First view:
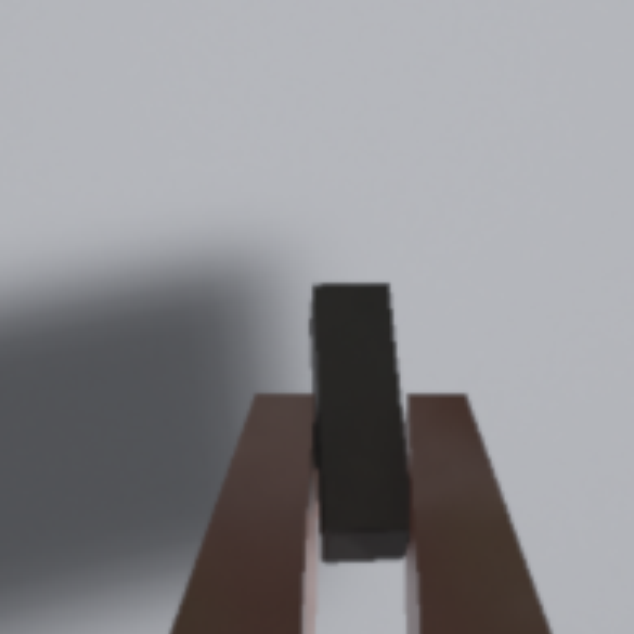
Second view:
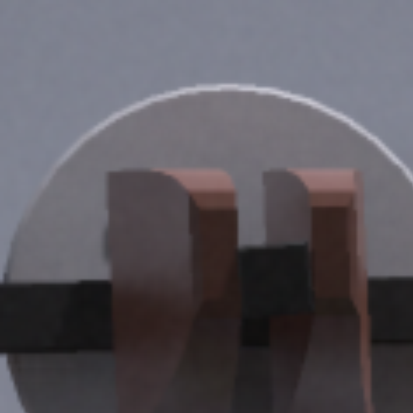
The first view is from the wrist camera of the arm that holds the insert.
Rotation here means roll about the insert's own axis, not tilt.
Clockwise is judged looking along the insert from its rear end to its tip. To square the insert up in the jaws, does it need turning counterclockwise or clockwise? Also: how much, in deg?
5° counterclockwise
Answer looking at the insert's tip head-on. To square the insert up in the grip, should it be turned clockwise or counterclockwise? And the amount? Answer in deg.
5° clockwise
